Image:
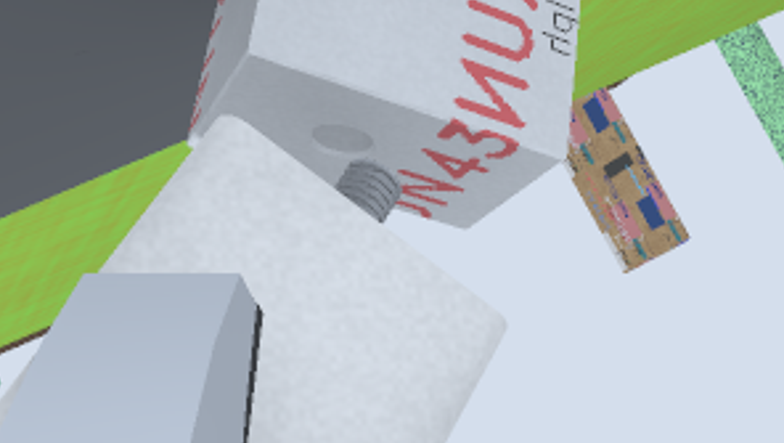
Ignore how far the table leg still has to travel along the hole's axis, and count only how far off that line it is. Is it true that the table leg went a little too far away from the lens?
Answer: No
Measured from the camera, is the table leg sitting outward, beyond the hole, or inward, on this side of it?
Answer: Inward
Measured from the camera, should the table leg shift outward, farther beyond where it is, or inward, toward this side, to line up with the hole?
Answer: Outward
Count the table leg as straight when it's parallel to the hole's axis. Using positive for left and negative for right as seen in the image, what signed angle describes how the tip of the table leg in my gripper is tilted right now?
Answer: -21°
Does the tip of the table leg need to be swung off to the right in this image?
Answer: No.
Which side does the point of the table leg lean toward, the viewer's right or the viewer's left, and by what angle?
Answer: The viewer's right, 21°
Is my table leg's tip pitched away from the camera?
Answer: Yes.
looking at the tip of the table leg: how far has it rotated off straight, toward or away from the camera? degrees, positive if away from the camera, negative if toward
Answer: +9°
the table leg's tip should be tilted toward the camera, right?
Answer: yes
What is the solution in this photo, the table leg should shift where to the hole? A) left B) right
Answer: A
